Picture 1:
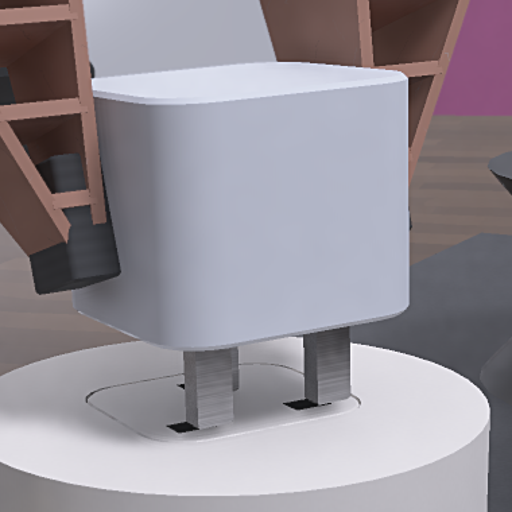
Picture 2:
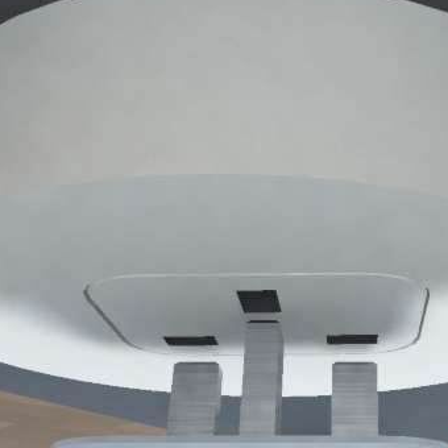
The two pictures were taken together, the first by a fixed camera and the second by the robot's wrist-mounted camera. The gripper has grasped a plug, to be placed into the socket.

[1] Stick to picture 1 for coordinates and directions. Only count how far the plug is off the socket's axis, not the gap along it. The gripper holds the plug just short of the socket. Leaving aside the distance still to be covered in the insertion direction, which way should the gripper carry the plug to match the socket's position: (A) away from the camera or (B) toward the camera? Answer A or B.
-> A
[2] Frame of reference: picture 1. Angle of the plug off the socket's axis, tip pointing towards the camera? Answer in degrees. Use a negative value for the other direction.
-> +1
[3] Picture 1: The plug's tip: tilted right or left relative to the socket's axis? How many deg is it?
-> Right, 1°
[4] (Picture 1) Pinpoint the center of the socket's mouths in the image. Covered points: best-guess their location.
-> (221, 399)
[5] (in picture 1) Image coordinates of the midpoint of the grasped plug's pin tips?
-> (239, 398)
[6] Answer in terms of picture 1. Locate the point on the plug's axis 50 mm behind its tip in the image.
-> (229, 92)
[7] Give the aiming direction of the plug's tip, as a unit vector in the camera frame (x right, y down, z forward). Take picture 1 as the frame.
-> [0.05, 0.96, 0.27]
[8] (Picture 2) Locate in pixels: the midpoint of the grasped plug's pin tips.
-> (271, 345)
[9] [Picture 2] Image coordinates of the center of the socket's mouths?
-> (265, 320)
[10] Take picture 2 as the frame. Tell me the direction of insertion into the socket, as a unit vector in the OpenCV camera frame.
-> [-0.01, -0.88, 0.48]
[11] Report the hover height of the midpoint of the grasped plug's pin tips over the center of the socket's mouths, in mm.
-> 2 mm
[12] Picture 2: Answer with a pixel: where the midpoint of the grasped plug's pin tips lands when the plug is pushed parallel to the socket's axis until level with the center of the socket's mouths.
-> (271, 332)
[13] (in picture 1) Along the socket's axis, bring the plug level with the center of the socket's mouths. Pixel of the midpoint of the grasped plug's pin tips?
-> (239, 408)
